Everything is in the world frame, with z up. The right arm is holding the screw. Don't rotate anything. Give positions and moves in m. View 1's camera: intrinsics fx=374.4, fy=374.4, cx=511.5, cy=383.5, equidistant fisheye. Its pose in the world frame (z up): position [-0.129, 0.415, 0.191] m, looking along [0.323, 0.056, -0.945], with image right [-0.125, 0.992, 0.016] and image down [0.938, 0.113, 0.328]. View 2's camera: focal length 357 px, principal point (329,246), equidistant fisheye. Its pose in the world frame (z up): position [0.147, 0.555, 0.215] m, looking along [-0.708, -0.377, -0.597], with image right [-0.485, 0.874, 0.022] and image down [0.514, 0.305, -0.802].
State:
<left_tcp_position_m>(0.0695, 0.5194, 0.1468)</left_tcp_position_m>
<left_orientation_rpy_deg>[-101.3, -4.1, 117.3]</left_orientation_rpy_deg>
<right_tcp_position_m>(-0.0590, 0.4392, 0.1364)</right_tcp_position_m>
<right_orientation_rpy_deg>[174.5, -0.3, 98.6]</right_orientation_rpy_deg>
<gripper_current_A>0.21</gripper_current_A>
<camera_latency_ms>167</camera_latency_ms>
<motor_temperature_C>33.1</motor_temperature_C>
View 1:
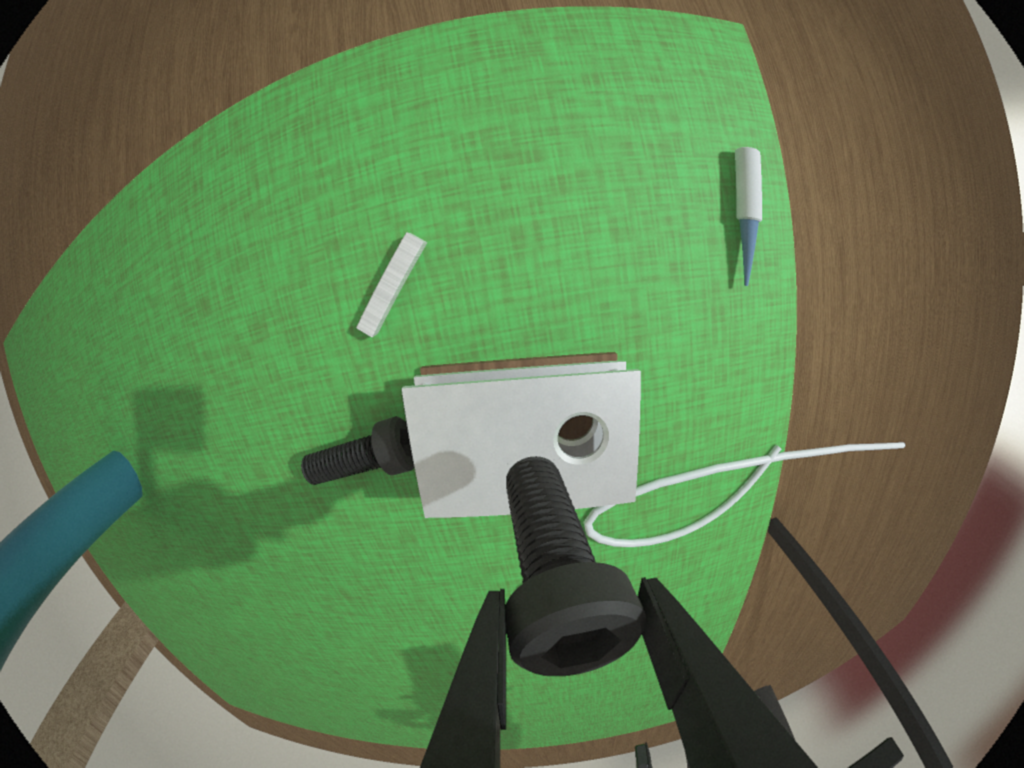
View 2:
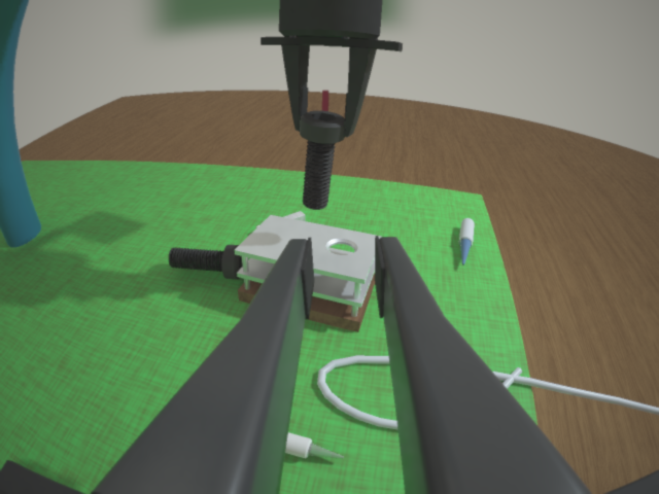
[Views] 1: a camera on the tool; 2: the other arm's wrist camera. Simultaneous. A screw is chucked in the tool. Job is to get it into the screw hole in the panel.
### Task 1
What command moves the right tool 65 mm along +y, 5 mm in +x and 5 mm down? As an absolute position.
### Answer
(-0.0540, 0.5042, 0.1314)
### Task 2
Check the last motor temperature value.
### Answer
33.1 C
